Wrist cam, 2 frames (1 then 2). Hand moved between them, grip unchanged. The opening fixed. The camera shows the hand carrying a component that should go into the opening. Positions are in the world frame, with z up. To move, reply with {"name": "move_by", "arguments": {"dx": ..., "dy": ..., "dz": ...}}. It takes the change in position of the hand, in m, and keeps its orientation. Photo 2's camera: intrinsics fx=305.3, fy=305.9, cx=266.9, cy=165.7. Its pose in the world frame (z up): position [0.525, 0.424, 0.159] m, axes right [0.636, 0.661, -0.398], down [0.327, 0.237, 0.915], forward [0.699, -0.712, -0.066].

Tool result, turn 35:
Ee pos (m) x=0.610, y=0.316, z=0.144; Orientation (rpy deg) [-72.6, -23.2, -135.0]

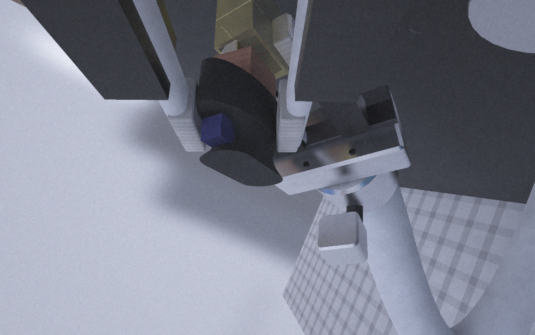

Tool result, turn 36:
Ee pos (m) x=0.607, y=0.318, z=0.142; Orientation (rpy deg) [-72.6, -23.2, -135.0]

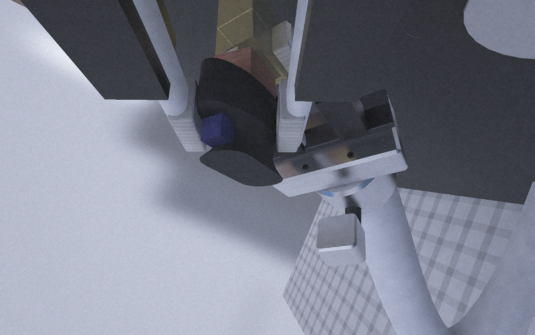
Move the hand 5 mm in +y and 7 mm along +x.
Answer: {"name": "move_by", "arguments": {"dx": 0.007, "dy": 0.005, "dz": 0.000}}
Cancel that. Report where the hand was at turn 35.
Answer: x=0.610, y=0.316, z=0.144
